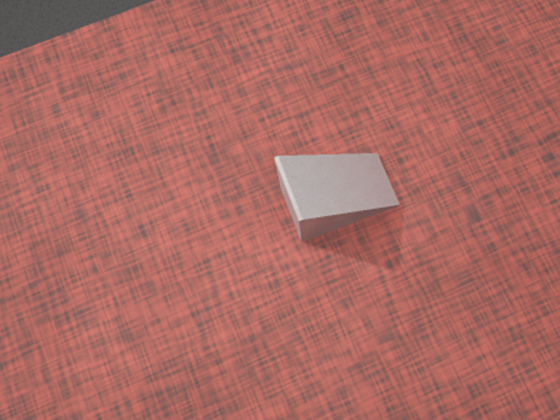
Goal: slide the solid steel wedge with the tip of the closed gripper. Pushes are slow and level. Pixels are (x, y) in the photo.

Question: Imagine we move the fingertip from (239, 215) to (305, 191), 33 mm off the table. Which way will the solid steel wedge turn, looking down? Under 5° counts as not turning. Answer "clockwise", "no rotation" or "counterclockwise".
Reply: no rotation
